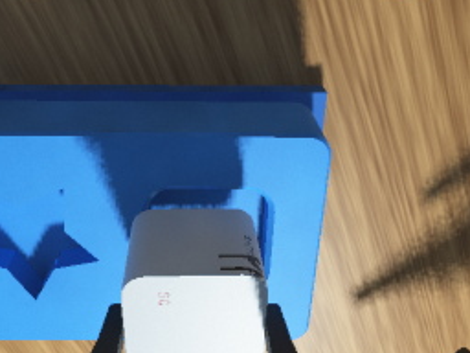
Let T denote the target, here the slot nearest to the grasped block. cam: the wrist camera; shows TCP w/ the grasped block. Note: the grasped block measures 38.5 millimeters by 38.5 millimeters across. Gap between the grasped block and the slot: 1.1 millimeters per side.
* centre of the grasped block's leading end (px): (193, 258)
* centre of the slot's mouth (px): (208, 242)
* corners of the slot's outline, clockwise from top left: (147, 191), (270, 192), (263, 288), (151, 288)
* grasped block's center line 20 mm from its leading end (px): (194, 302)
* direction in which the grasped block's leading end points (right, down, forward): [-0.02, -0.45, 0.89]
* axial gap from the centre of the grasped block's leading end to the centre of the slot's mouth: 11.5 mm
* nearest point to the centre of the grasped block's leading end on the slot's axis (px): (208, 263)
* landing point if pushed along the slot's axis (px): (193, 237)

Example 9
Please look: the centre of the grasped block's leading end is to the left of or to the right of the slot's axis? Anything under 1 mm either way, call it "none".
left

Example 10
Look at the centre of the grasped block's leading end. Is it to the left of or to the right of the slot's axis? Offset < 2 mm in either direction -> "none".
left

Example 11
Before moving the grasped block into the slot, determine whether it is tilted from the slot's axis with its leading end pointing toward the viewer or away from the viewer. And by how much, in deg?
1 deg toward
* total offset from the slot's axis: 5.5 mm
